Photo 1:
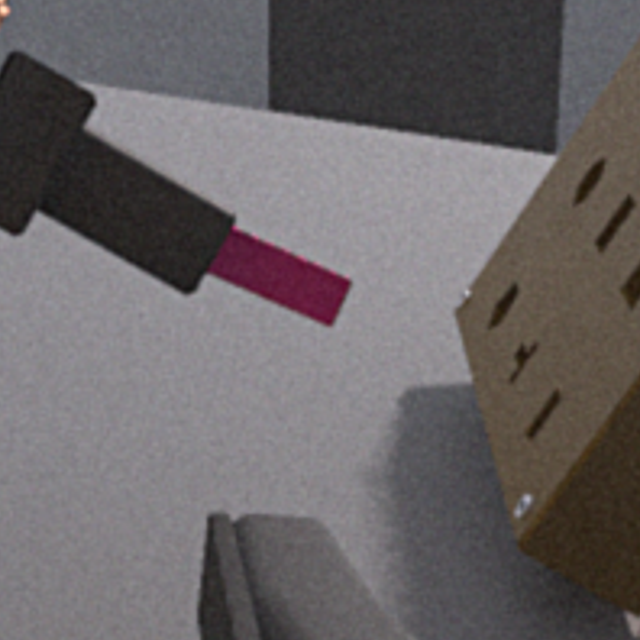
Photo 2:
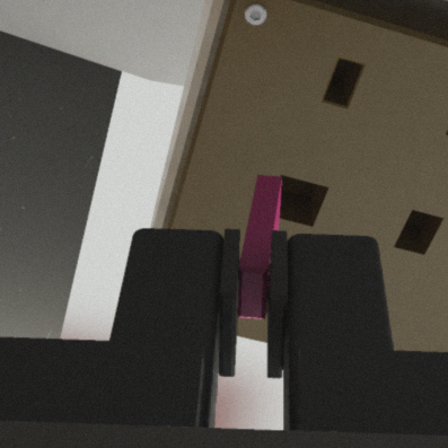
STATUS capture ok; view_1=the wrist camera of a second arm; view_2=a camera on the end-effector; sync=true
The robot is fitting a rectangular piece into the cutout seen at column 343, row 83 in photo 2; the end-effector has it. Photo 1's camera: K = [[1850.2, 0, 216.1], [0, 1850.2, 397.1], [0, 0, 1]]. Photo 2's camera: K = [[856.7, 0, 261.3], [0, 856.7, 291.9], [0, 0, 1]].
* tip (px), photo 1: (341, 303)
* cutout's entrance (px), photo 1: (542, 416)
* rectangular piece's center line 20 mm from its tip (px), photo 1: (233, 255)
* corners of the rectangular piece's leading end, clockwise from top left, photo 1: (348, 281), (352, 284), (333, 325), (329, 323)
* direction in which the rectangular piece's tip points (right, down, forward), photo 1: [0.90, 0.38, 0.23]
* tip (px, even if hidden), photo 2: (268, 197)
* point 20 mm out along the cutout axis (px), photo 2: (348, 130)
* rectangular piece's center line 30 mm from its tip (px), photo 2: (251, 295)
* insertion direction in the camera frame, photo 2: [0.02, -0.64, 0.77]
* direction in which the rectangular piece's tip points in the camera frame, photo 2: [0.09, -0.56, 0.83]
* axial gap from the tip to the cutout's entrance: 45.1 mm
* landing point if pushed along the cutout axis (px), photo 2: (270, 79)
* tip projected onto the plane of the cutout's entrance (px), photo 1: (565, 433)
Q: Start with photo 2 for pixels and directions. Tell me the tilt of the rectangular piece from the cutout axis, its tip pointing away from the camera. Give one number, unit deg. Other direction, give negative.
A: 6
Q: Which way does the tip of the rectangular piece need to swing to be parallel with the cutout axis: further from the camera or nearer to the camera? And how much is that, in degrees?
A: nearer, 6°
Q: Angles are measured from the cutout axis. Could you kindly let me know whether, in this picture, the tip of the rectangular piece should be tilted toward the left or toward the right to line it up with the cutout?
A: The tip should be tilted toward the left.
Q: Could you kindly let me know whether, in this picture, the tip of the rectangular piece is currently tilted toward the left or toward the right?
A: The tip is tilted toward the right.
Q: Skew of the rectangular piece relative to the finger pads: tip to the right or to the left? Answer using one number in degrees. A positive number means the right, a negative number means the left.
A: 4
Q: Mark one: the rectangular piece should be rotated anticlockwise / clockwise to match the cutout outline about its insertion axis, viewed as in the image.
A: clockwise
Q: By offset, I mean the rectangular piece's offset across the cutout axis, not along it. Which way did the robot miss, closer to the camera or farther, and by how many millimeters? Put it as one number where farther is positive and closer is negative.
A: -2.2 mm
